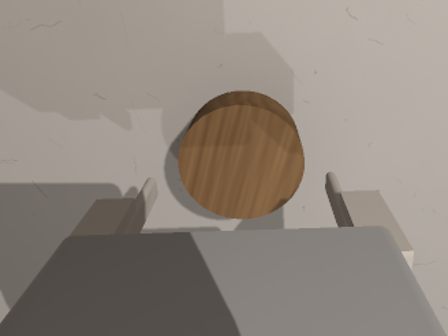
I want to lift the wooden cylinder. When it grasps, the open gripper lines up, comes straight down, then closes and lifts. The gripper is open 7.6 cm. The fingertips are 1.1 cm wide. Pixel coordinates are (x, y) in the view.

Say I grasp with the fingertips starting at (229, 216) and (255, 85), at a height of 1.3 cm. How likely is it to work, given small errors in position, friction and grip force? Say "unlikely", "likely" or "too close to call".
likely
